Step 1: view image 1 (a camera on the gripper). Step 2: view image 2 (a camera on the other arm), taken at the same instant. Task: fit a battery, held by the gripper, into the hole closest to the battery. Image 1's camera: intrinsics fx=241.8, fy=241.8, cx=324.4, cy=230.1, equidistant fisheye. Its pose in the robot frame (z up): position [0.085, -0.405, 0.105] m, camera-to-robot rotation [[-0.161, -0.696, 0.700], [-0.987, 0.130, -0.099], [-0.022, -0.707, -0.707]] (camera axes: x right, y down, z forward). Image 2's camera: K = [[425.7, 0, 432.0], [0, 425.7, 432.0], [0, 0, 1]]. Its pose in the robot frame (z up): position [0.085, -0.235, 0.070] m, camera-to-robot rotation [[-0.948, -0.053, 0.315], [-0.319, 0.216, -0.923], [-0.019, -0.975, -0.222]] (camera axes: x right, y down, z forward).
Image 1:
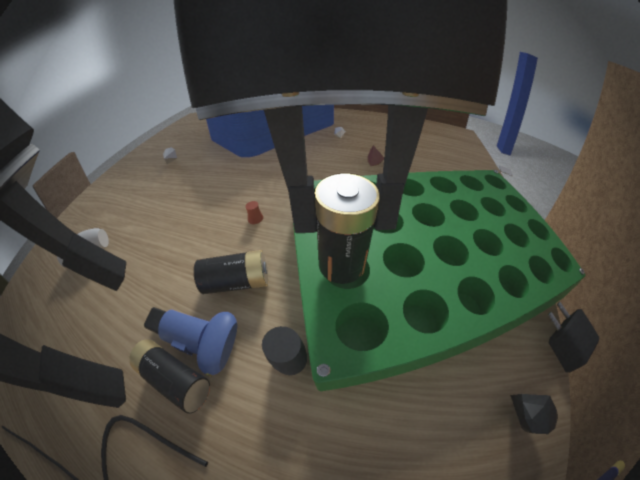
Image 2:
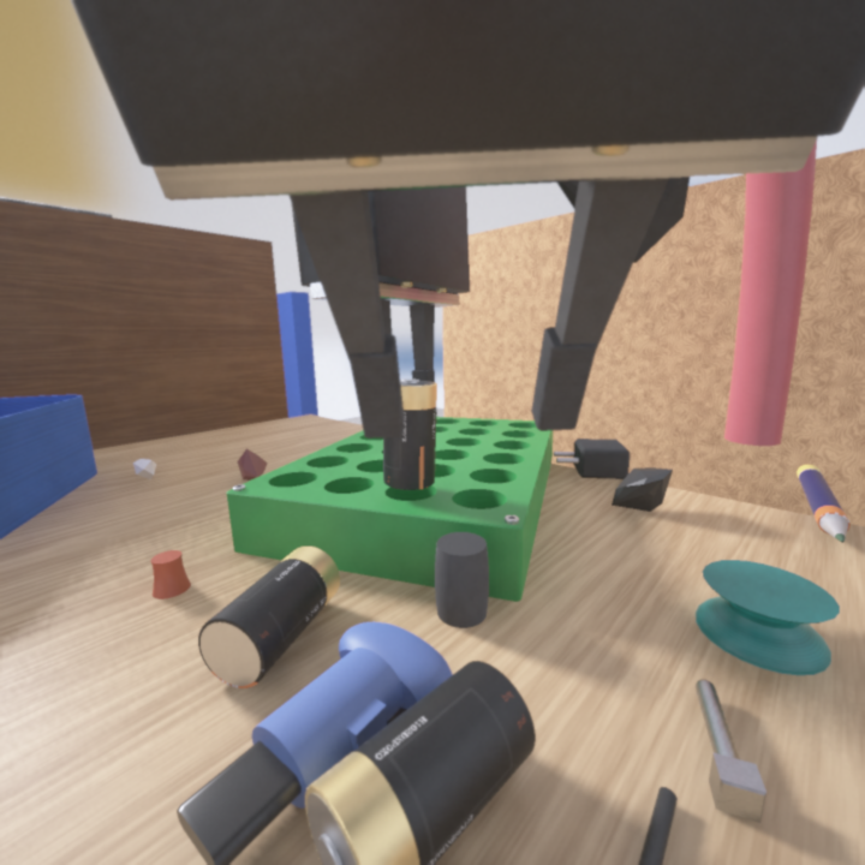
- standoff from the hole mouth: 0.7 cm
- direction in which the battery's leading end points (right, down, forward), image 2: [-0.02, 0.97, 0.23]
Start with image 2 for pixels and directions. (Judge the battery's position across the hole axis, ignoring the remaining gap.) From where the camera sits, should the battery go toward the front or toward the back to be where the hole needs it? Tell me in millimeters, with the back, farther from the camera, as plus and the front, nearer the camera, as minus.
+3 mm
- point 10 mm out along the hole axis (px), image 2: (410, 472)
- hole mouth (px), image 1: (347, 269)
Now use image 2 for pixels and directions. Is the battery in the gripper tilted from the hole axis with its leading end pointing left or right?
left
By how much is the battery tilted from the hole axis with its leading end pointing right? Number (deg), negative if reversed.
-2
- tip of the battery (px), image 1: (342, 263)
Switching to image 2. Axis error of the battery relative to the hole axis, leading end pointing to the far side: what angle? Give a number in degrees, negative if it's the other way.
0
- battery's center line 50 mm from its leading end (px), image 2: (410, 382)
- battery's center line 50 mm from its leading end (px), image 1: (347, 191)
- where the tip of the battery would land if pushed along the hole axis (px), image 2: (409, 493)
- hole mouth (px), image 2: (410, 491)
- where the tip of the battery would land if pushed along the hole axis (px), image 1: (341, 270)
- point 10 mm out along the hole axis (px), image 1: (347, 258)
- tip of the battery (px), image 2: (409, 481)
